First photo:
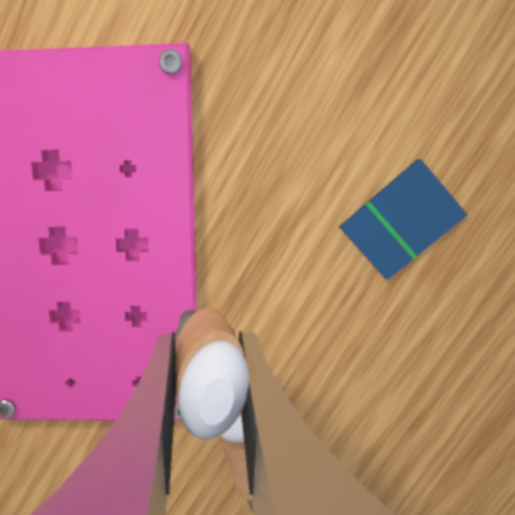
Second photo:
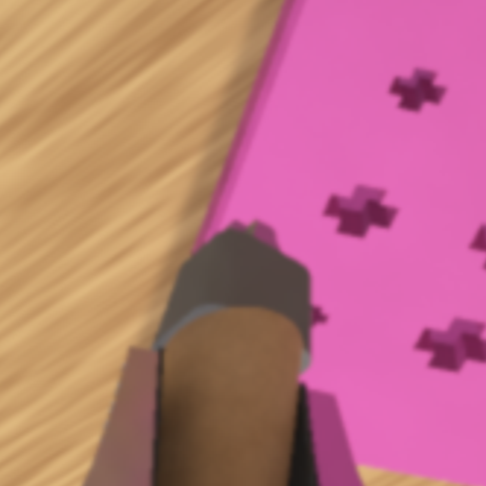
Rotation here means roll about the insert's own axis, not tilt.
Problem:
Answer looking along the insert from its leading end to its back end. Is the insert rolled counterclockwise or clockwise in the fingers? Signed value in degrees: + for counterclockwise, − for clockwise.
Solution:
+17
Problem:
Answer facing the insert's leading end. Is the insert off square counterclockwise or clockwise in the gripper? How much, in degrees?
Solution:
Counterclockwise, 17 degrees
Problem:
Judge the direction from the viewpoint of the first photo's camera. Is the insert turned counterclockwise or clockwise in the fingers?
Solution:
Clockwise
